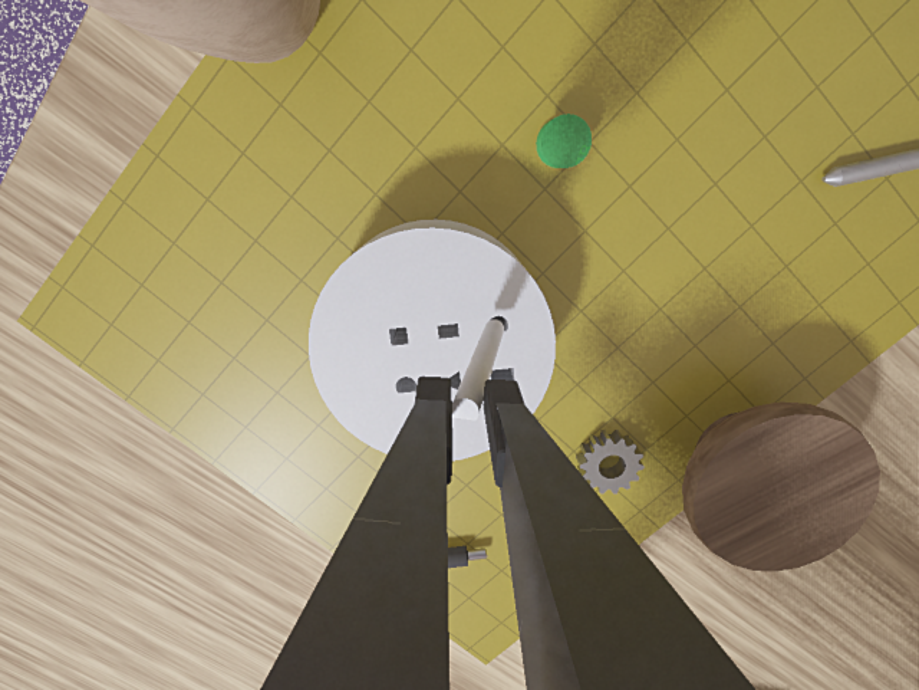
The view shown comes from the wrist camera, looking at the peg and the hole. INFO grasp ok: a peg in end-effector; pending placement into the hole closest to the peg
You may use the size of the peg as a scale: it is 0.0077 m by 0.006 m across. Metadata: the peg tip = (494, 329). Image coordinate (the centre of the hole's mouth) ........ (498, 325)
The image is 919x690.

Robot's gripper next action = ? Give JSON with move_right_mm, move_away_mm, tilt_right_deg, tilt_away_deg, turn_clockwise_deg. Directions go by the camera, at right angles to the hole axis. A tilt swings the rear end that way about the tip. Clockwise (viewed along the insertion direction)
{"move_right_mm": 1.8, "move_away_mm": 2.1, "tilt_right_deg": 11, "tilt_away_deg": 2, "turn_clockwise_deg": -9}
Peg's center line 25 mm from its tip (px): (486, 351)
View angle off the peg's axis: 19°
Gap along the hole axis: 1.0 cm
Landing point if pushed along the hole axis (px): (492, 322)
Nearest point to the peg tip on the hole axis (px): (500, 332)
